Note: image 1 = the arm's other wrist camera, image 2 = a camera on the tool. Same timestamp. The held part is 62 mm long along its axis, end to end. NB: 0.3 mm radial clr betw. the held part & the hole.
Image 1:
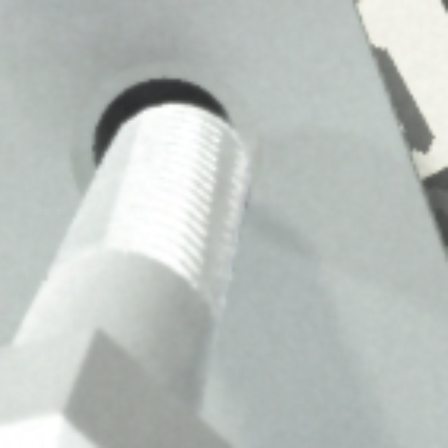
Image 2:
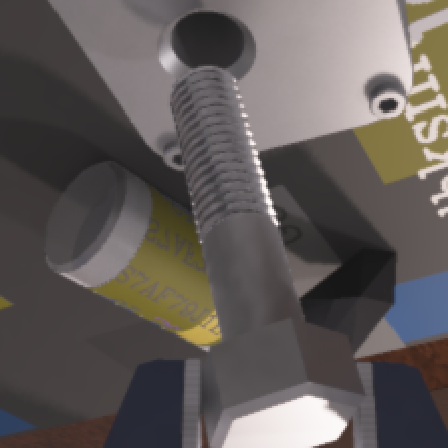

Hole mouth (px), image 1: (166, 153)
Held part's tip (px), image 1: (179, 171)
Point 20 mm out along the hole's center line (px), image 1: (188, 235)
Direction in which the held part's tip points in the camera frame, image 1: [0.21, -0.23, 0.95]
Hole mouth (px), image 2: (207, 51)
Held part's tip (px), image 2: (203, 93)
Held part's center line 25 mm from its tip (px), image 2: (232, 210)
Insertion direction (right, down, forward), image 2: [0.00, -0.90, 0.45]
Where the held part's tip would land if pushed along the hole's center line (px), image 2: (204, 57)
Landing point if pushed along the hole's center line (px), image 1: (171, 140)
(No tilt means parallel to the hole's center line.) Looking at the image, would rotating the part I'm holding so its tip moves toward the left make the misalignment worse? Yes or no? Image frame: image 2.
Yes
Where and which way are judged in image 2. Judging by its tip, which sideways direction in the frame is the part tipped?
Left
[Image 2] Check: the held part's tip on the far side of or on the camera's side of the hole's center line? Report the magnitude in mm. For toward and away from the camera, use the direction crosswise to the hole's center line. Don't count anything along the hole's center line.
1.3 mm to the far side
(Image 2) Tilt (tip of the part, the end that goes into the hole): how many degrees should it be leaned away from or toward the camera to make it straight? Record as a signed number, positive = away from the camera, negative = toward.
-2.5°
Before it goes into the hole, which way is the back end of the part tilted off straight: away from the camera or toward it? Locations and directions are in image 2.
The back end is tilted 2.5° toward the camera.
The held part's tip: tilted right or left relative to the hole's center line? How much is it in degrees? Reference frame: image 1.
11.9° right
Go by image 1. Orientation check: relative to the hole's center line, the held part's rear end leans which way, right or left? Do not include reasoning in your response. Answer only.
Left
